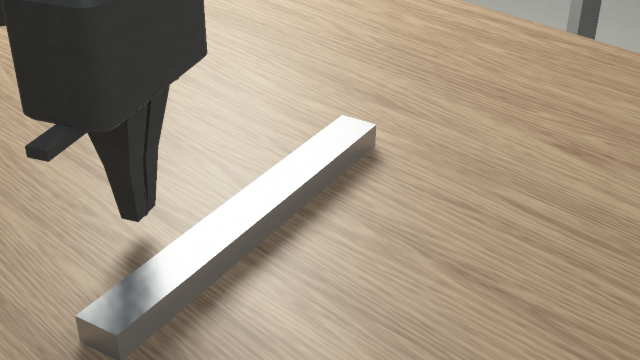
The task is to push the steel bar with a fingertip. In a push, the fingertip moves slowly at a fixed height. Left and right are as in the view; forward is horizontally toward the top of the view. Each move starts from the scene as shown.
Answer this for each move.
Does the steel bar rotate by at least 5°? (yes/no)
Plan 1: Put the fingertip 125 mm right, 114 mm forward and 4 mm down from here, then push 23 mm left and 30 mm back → no
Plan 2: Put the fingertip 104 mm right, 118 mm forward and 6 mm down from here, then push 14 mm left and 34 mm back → no
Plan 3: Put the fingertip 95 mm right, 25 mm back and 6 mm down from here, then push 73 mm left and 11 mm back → yes
